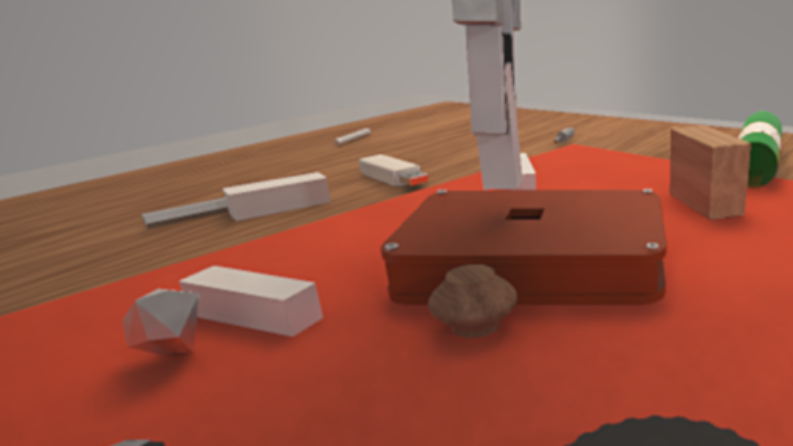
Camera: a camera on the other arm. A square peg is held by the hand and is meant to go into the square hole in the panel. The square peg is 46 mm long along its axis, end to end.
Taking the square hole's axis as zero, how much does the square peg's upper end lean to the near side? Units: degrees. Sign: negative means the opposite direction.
0

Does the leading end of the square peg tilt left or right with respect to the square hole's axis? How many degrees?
Right, 2°

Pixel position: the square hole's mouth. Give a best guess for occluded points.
(525, 213)

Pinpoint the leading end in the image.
(503, 183)

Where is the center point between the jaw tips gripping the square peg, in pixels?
(496, 131)

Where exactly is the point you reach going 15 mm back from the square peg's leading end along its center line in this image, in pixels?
(499, 147)

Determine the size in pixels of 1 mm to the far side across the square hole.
0.8

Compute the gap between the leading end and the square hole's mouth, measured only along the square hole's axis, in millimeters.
13 mm

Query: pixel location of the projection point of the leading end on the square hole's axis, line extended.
(523, 184)
